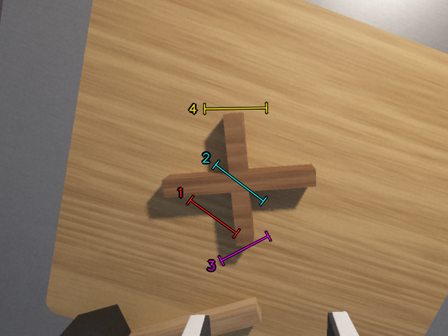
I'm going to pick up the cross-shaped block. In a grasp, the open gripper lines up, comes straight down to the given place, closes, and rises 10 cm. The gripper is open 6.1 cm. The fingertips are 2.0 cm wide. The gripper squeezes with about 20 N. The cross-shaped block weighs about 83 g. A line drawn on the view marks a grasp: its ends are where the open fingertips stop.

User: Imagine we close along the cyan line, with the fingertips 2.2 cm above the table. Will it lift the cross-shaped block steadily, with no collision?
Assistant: Yes
